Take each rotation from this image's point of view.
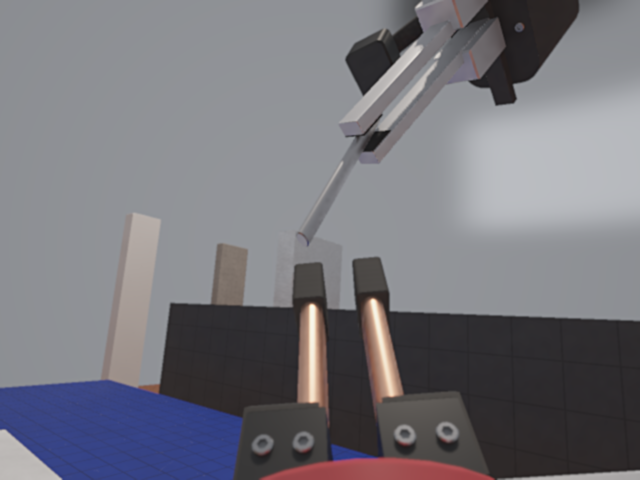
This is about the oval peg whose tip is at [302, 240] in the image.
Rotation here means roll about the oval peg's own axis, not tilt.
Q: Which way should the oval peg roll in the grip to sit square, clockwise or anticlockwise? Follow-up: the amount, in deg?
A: Anticlockwise, 15°
